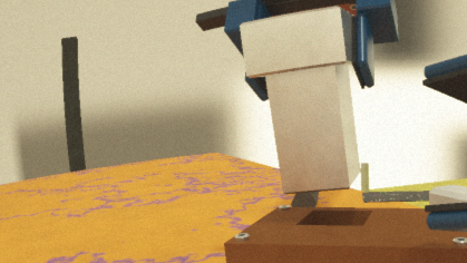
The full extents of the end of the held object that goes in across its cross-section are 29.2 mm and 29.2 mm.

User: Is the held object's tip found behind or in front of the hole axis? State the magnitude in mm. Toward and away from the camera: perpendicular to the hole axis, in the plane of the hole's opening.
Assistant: Can't tell exactly from this view: probably between 4 mm in front and 6 mm behind. A closer look or another angle would help.
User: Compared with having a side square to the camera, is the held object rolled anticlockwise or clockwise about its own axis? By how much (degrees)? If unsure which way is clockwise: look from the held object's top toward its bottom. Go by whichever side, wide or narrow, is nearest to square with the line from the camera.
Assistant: 15 degrees clockwise
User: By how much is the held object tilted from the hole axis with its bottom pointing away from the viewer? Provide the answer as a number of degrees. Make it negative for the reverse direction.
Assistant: 4
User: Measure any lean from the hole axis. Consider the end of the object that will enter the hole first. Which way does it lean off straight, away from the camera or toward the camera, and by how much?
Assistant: Away from the camera, 4°
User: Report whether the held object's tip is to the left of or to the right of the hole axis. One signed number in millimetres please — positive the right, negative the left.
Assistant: -5
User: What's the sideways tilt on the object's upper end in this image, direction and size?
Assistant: Left, 5°
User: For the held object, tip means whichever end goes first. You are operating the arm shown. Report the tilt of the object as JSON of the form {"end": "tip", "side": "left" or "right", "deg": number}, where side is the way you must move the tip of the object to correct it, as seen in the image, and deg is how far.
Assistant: {"end": "tip", "side": "left", "deg": 5}
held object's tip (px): (324, 183)
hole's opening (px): (336, 217)
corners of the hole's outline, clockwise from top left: (295, 225), (312, 210), (372, 210), (363, 225)
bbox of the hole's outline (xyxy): [295, 210, 372, 225]
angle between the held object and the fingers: 33 degrees
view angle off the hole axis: 77 degrees
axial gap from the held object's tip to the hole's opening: 16 mm
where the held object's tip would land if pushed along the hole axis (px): (325, 217)
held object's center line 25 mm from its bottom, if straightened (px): (322, 128)
